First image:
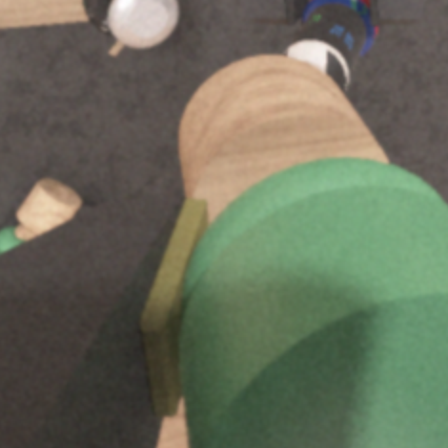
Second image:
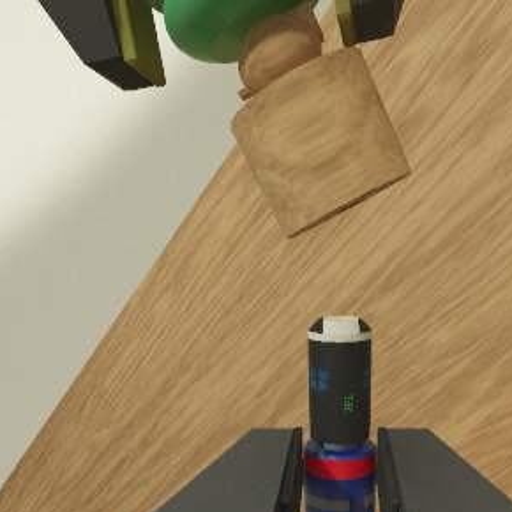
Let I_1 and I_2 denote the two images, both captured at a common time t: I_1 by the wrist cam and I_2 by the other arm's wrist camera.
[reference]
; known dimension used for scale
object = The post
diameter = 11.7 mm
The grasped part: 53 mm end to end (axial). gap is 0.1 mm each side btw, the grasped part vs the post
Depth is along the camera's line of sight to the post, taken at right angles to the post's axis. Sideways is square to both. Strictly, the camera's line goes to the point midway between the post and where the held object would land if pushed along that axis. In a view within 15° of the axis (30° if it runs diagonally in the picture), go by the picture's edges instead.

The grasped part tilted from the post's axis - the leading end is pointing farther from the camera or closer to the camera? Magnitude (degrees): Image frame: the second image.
farther, 2°

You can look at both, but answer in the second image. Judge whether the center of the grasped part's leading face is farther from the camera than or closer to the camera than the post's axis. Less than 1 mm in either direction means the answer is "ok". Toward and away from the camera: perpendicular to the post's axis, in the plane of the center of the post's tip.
ok

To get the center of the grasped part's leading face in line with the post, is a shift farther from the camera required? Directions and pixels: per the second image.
yes

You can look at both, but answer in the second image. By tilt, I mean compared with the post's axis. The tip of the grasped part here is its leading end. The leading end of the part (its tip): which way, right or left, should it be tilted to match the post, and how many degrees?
Left, 26°

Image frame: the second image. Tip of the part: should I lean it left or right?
Left.
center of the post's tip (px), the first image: (308, 82)
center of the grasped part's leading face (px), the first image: (266, 135)
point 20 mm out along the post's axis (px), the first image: (274, 145)
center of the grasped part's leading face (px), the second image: (348, 207)
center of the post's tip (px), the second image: (339, 318)
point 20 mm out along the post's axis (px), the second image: (339, 199)
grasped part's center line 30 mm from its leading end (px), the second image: (261, 19)
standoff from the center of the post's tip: 19 mm
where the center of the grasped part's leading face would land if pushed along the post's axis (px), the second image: (347, 318)
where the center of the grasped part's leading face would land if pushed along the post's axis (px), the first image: (299, 78)

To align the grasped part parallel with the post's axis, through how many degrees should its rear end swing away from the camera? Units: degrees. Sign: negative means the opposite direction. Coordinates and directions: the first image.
16

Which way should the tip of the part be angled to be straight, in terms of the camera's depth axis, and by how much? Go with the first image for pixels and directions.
Toward the camera, 16°
